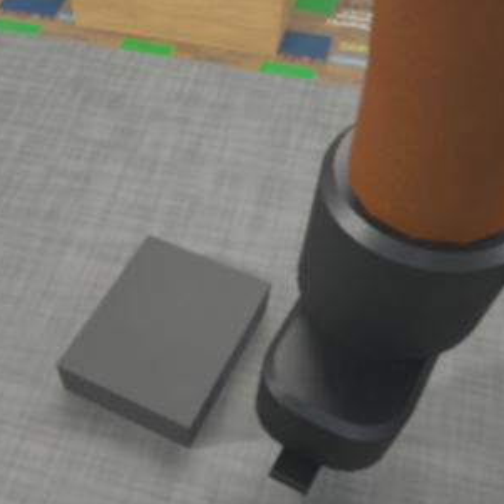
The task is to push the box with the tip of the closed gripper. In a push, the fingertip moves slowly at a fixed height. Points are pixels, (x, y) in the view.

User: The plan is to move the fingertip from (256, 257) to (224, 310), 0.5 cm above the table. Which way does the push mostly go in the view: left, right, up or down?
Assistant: down

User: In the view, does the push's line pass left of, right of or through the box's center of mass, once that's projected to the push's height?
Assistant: Right of it

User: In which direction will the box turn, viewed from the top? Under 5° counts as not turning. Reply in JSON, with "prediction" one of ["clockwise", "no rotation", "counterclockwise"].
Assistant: {"prediction": "clockwise"}
